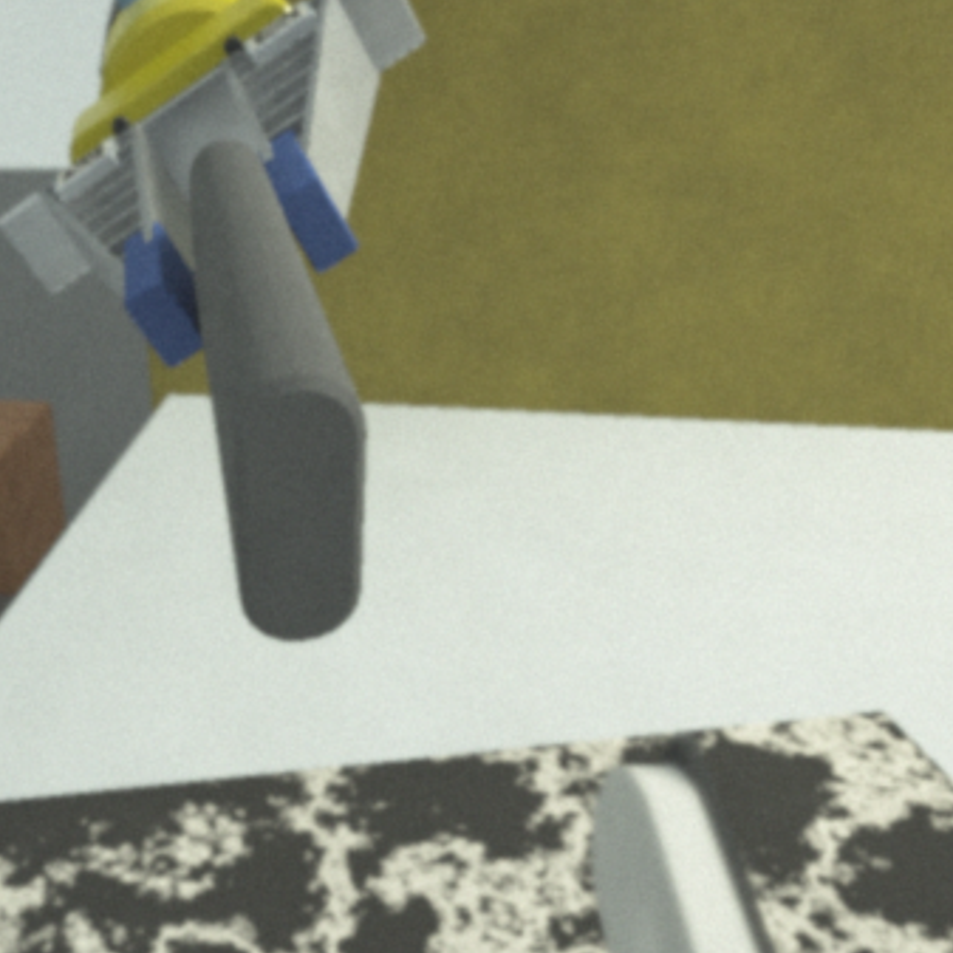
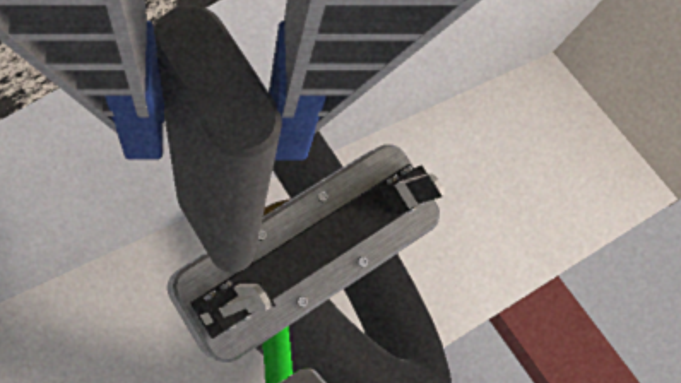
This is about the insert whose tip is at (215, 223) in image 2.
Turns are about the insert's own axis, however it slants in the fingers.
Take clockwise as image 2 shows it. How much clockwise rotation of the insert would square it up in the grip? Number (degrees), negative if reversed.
30
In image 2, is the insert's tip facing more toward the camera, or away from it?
Away
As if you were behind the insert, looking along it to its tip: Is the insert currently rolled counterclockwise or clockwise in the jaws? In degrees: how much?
Counterclockwise, 30°
